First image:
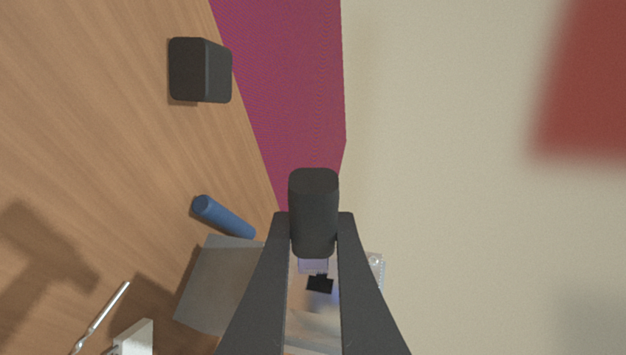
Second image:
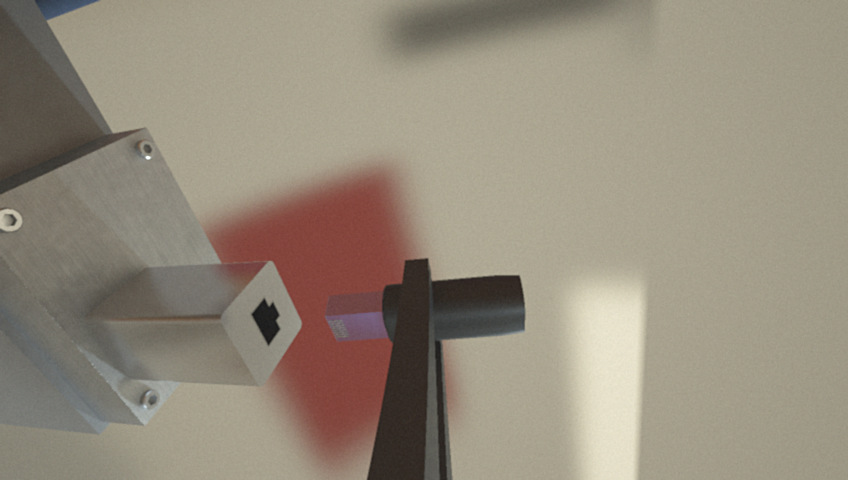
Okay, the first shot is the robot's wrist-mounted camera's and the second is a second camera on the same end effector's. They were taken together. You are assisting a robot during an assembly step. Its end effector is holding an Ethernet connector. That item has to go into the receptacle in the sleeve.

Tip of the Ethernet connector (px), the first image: (313, 266)
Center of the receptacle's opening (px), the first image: (319, 284)
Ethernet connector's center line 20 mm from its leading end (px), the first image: (313, 238)
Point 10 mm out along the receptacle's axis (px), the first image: (317, 277)
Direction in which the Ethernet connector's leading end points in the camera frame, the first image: [0.00, 0.71, 0.70]
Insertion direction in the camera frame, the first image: [0.12, 0.57, 0.81]
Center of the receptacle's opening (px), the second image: (266, 322)
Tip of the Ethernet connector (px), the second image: (332, 318)
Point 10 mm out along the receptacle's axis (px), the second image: (297, 321)
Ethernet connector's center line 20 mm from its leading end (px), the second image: (407, 312)
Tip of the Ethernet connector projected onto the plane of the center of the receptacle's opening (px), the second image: (266, 319)
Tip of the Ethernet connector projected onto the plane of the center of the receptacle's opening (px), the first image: (318, 283)
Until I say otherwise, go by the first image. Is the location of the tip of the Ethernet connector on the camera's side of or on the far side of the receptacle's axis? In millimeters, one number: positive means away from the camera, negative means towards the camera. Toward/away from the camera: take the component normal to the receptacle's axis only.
+0.8
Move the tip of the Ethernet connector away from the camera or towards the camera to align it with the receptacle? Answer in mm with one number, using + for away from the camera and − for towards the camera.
-0.8
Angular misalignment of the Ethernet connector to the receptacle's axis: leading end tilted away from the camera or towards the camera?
Towards
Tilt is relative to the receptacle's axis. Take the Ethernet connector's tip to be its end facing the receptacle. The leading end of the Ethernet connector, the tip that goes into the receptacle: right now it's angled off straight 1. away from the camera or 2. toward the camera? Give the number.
2
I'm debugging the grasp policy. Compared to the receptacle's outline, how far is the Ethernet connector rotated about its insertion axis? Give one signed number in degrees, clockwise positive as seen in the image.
-12.8°
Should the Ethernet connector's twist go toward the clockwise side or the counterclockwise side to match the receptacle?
clockwise
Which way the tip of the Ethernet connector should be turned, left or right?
It should be turned to the right.
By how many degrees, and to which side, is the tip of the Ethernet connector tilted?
10.0° to the left
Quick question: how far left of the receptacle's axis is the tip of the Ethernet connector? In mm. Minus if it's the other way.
+0.2
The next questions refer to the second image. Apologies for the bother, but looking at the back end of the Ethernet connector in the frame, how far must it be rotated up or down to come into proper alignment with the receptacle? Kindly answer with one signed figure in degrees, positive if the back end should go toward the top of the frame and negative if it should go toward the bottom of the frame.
-4.3°
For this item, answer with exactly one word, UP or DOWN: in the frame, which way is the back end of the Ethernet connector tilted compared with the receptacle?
UP
